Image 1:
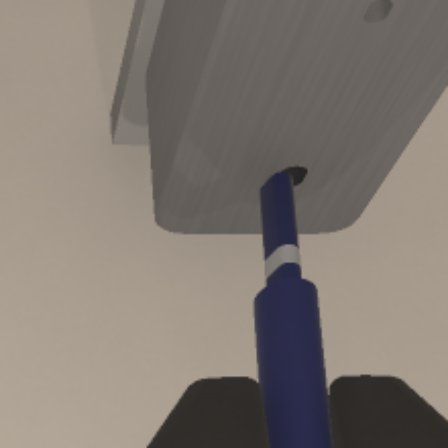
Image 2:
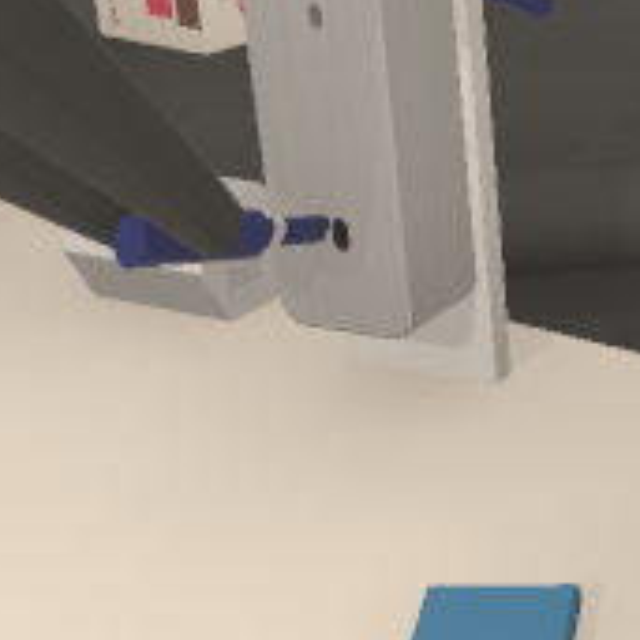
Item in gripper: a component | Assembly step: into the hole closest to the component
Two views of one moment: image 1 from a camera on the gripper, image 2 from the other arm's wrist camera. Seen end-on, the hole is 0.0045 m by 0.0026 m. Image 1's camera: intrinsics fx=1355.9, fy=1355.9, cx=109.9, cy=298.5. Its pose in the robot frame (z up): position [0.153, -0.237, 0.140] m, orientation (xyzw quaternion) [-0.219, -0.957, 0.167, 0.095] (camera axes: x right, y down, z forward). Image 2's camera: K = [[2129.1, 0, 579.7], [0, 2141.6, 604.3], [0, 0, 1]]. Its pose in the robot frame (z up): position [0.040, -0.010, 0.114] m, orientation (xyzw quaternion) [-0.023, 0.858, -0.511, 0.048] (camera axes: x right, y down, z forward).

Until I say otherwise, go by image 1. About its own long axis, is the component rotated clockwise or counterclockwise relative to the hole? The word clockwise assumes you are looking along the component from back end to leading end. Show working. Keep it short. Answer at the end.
Across its leading end, its midline runs from [266, 180] to [284, 187]
Matched to the hole, that would run from [264, 183] to [286, 185]
So it's rolled about 23° clockwise
Final answer: clockwise

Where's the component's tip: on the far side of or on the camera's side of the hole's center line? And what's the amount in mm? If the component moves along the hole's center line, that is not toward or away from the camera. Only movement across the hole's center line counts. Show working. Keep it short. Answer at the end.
Image 1: leading end at [275, 184], hole at [291, 176]
Image 2: leading end at [322, 228], hole at [340, 235]
Let g be the gap along the axis, d the offset away from image 1's camera, and s the offset to the right in image 1
s ≈ -1.6 mm
In image 1 it looks 0.5 mm out along the axis: 0.9 g + 0.43 d = 0.5
In image 2 it looks -1.8 mm across the axis (down is positive): 0.98 d + 0.22 s = -1.8
Solving: g = 1.3 mm, d = -1.5 mm
Final answer: camera's side, 1.5 mm

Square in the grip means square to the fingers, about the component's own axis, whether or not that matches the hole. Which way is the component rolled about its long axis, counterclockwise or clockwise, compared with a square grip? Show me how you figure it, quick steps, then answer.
Across its leading end, its midline runs from [266, 180] to [284, 187]
Square in the fingers, that would run from [264, 184] to [286, 184]
So it's rolled about 31° clockwise
Final answer: clockwise

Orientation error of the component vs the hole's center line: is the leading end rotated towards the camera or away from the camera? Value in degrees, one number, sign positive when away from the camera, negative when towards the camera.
15
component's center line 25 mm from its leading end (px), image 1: [294, 411]
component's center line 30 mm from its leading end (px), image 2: [158, 240]
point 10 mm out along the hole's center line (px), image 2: [296, 259]
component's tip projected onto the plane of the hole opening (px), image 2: [327, 225]
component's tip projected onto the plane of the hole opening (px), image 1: [274, 172]
